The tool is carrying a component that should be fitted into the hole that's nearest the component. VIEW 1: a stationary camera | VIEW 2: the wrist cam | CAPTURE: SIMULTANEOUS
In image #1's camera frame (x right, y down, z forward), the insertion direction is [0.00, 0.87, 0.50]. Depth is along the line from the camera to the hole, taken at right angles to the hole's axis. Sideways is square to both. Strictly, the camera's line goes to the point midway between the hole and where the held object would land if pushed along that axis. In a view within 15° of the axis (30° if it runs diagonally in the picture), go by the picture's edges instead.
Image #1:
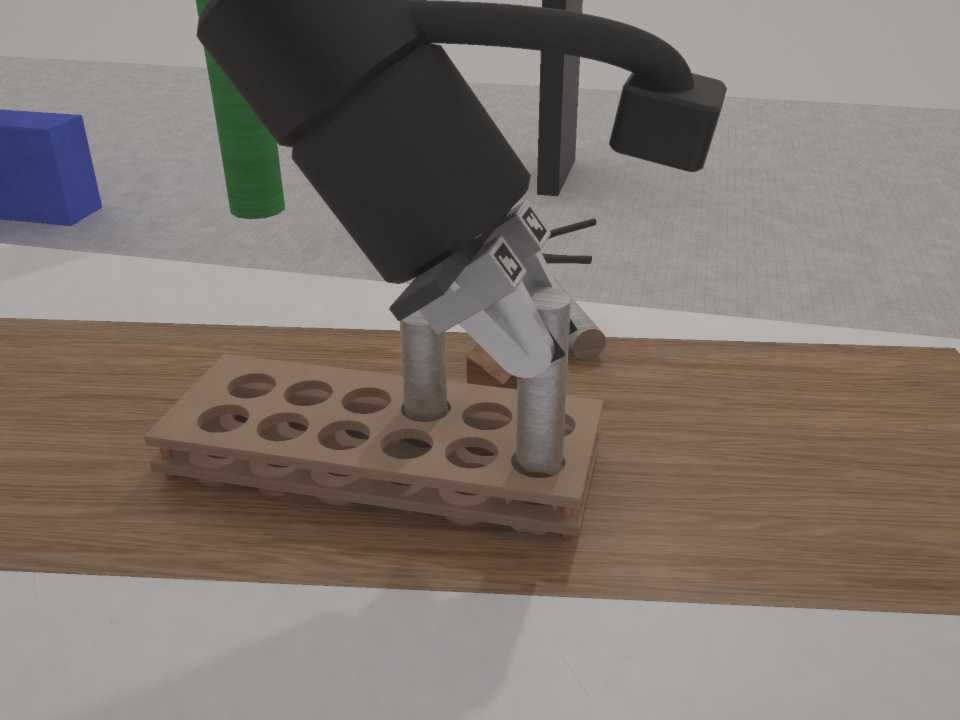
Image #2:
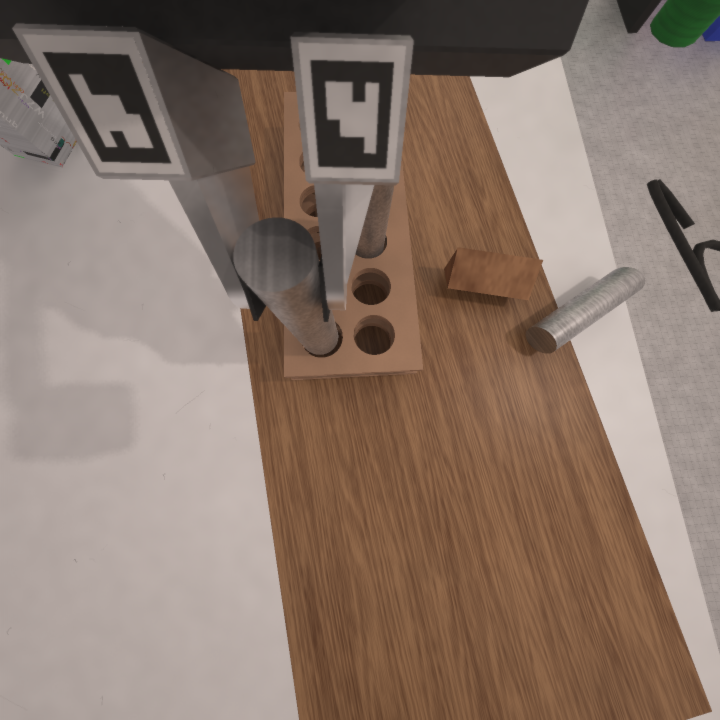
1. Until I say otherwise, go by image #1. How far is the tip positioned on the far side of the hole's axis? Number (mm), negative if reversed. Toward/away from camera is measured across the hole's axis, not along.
-0.7
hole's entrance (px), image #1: (538, 461)
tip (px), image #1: (539, 456)
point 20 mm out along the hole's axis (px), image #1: (539, 422)
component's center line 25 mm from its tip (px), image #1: (541, 406)
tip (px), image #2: (320, 336)
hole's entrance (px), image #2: (321, 337)
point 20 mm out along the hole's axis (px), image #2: (316, 325)
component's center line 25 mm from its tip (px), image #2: (311, 321)
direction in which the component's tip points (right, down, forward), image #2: [-0.01, 0.18, 0.98]
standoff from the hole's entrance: 3.1 mm
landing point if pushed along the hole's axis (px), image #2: (320, 338)
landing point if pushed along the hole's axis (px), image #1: (539, 462)
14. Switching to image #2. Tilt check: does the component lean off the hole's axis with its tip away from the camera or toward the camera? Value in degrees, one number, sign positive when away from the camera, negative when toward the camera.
0
